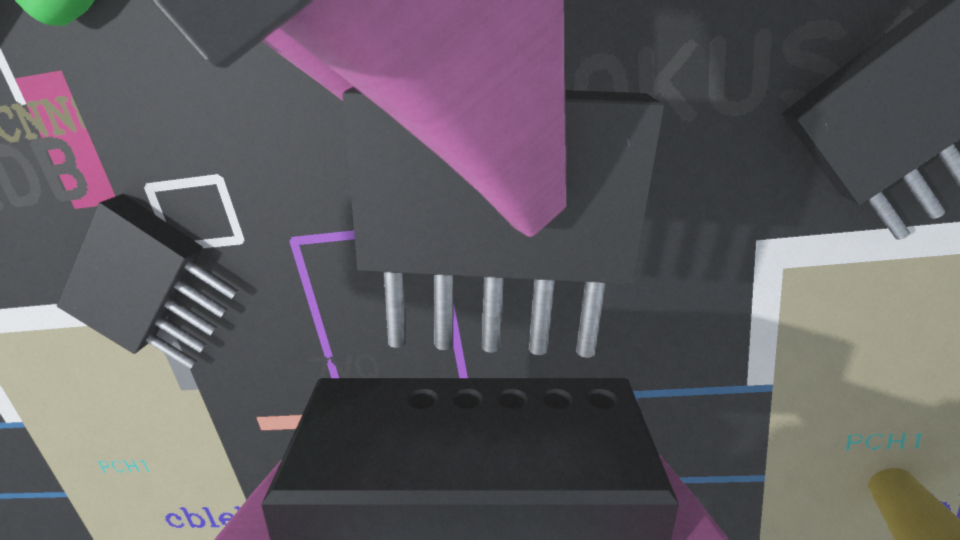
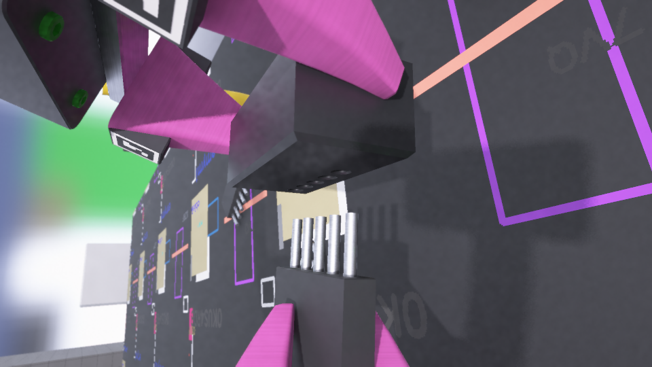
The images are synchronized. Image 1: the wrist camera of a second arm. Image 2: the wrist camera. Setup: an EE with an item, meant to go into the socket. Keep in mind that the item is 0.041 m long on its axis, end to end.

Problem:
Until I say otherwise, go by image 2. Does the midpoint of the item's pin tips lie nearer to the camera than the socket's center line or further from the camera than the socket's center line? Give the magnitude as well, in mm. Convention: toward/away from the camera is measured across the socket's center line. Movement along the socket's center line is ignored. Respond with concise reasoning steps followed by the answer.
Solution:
Image 2: leading end at (321, 216), socket at (315, 182)
Image 1: leading end at (490, 347), socket at (512, 398)
Let g be the gap along the axis, d the offset away from image 2's camera, and s the offset to the right in image 2
s ≈ 1.9 mm
In image 2 it looks 9.9 mm out along the axis: 0.98 g + 0.19 d = 9.9
In image 1 it looks -3.9 mm across the axis (right is positive): 0.87 d - 0.49 s = -3.9
Solving: g = 10.8 mm, d = -3.4 mm
=> Nearer, 3.4 mm

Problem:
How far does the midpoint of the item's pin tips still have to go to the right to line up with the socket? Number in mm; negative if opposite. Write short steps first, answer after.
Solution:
Leading end at (321, 216), socket at (315, 182)
Gap along the axis ≈ 10.7 mm
Pushed straight in, it lands at (321, 180)
Its miss has a component of 6.3 px to the right
Scale that way ≈ 3.35 px/mm
Offset = 6.3 / 3.35 = 1.9 mm
=> -1.9

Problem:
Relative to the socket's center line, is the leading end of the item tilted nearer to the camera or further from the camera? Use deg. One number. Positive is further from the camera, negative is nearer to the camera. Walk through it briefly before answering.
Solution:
Leading end at (321, 216)
30 mm back along its center line: (316, 325)
If it were straight, that would be at (319, 326)
The difference has a component of 0.4 px further from the camera
At about 0.72 px/mm, that's 0.4 / 0.72 = 0.6 mm
Its back end leans asin(0.6 / 30) = 1° that way, so its leading end points nearer to the camera
=> -1

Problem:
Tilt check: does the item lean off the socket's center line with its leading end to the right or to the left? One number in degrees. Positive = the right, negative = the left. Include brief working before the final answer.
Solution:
Leading end at (321, 216)
30 mm back along its center line: (316, 325)
If it were straight, that would be at (319, 326)
The difference has a component of 3.3 px to the left
At about 3.65 px/mm, that's 3.3 / 3.65 = 0.9 mm
Its back end leans asin(0.9 / 30) = 2° that way, so its leading end points to the right
=> 2

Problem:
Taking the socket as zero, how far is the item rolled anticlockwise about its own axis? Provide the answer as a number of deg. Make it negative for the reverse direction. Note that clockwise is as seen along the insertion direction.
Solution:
-3

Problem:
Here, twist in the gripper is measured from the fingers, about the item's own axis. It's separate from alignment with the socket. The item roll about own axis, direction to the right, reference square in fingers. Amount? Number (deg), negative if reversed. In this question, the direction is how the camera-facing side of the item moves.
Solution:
30

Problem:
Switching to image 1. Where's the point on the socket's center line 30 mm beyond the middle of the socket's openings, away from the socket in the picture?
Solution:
(517, 242)

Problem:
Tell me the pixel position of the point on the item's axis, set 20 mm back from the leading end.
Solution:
(495, 238)

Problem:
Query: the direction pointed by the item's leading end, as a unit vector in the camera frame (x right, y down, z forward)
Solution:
[-0.03, 0.89, 0.45]

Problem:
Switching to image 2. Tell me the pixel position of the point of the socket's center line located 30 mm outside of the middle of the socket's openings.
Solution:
(313, 284)

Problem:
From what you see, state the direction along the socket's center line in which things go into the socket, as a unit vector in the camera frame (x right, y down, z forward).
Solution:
[0.01, -0.98, 0.18]

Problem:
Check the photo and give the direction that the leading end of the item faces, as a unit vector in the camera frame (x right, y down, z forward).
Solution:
[0.04, -0.99, 0.17]

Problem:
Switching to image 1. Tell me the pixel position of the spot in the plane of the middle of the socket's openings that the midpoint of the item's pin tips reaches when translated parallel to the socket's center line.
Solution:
(490, 397)
